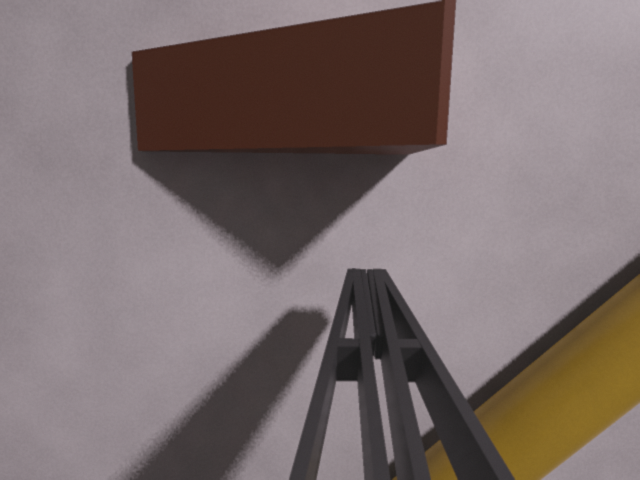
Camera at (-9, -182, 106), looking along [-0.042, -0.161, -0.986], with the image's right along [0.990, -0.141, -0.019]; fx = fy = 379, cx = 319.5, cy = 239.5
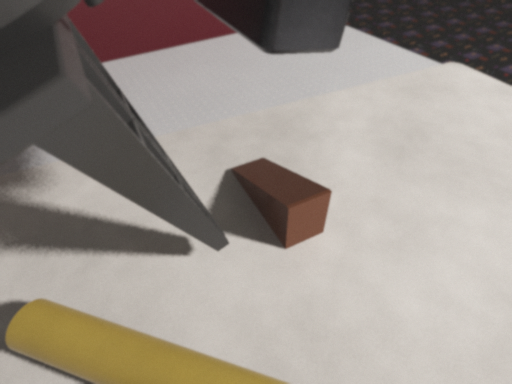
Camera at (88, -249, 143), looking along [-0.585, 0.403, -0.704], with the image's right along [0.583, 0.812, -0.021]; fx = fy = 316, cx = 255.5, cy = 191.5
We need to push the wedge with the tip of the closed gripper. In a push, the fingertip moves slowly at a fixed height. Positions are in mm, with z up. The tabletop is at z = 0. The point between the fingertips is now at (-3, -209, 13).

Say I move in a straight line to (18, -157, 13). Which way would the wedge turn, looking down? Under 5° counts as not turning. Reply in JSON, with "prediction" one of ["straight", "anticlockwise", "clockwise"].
{"prediction": "anticlockwise"}

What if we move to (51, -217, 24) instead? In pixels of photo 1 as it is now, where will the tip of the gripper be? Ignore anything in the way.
(613, 293)
